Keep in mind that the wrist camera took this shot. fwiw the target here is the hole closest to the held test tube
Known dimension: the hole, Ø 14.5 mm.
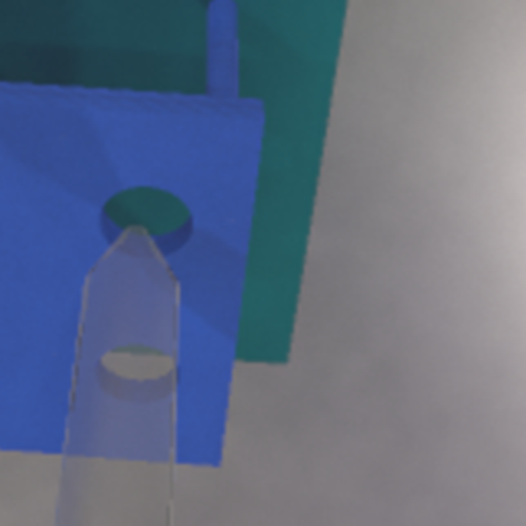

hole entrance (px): (146, 223)
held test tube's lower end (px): (135, 233)
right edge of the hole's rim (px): (193, 227)
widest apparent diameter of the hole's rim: 94 px
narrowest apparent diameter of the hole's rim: 71 px
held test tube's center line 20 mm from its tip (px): (128, 328)
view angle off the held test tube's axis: 40°
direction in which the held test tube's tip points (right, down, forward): [0.06, -0.57, 0.82]
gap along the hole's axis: 2 mm
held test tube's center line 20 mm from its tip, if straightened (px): (126, 329)
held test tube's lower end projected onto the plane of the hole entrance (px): (136, 223)
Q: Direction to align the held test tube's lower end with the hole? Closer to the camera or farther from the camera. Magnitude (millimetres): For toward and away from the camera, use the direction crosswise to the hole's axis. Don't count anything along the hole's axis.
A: 0 mm
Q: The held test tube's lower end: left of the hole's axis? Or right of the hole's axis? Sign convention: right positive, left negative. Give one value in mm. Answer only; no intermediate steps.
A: -1
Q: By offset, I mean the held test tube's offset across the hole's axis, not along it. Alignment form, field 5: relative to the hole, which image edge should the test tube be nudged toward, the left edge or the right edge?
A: Right edge
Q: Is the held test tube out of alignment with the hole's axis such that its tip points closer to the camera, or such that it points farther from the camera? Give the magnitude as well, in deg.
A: 1° farther
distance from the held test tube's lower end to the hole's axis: 1 mm
